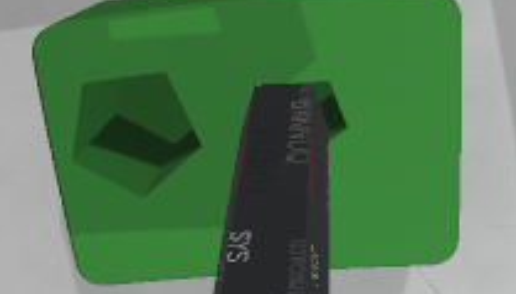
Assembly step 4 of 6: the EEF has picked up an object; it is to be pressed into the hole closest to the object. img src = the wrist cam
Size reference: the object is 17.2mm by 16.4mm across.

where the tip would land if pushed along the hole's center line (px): (287, 101)

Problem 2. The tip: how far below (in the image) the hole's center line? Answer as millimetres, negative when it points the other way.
-3

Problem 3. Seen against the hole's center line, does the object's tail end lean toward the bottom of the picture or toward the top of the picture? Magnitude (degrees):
down, 13°

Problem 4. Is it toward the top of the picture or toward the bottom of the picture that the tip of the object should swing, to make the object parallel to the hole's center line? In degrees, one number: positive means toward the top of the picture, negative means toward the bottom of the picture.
-13
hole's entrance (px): (304, 116)

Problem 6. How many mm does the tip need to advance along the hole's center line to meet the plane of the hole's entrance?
Unclear when looking along the axis: about 2 to 20 mm. A side view would settle it.
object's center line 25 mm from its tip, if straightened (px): (277, 151)
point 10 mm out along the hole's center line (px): (303, 129)
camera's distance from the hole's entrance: 16.6 cm

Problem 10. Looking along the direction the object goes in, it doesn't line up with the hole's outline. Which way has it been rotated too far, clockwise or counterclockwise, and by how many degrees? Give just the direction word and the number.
clockwise 3

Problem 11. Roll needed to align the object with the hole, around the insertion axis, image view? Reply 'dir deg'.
ccw 3
